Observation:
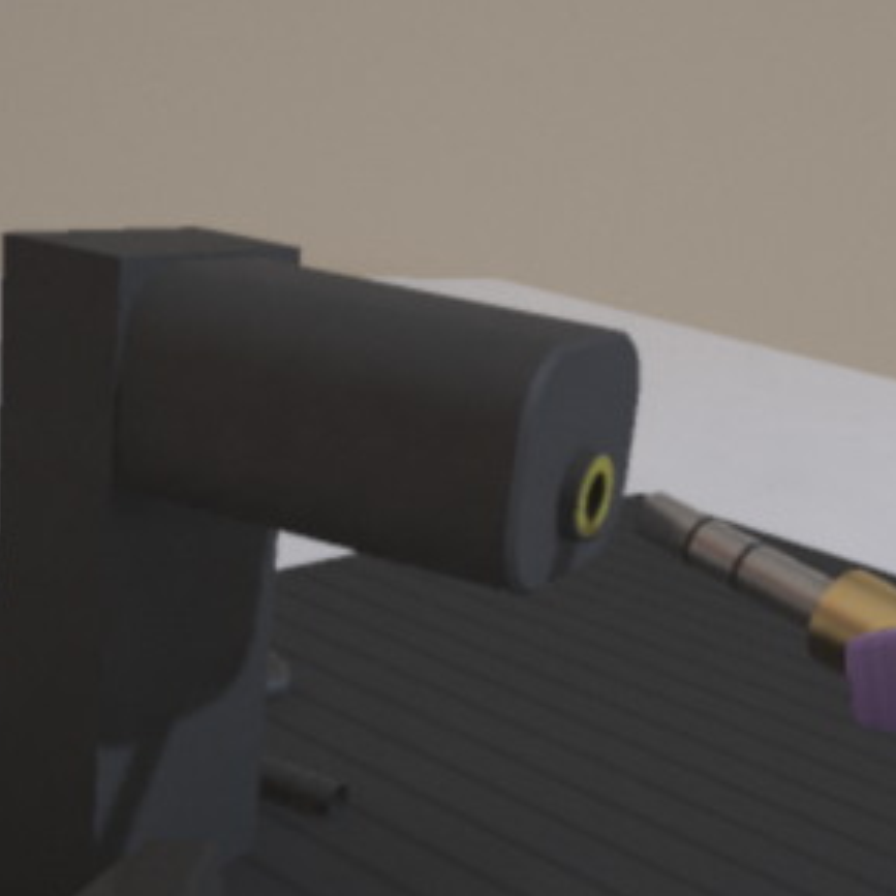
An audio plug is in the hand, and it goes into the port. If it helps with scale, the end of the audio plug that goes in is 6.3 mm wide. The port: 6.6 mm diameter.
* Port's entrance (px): (595, 496)
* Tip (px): (646, 511)
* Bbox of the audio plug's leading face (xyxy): [634, 495, 659, 528]
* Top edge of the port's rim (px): (601, 470)
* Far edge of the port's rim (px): (604, 498)
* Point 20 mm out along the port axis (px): (746, 532)
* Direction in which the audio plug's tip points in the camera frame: [-0.72, -0.40, 0.57]
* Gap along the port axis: 6.8 mm
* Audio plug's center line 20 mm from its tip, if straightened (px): (801, 549)
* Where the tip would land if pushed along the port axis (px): (596, 499)
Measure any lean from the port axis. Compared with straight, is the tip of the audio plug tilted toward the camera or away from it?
The tip is tilted 18° away from the camera.
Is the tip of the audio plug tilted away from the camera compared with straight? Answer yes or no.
yes
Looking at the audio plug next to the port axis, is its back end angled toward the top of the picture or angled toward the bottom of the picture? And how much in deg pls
Down, 12 degrees
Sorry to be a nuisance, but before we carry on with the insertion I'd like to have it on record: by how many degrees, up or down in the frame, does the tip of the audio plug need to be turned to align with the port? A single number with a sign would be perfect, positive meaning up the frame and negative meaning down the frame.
-12°
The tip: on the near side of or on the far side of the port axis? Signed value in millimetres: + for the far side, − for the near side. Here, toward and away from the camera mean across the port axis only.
0.7
